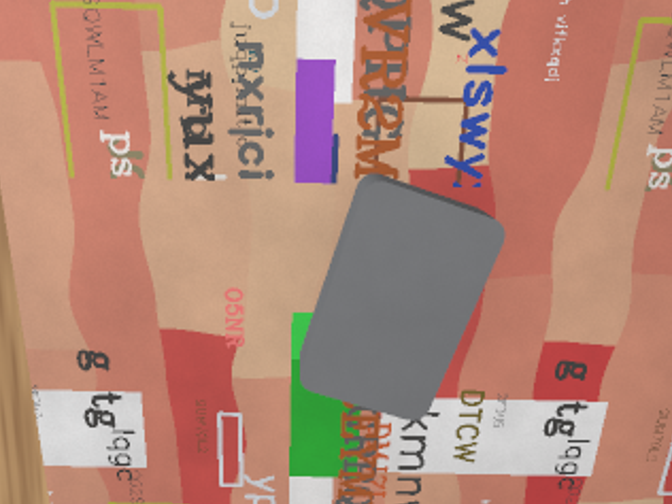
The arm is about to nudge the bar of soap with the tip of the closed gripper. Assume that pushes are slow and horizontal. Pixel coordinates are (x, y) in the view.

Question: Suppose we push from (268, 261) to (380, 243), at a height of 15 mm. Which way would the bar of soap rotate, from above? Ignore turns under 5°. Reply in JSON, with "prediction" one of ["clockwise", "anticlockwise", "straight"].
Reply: {"prediction": "clockwise"}
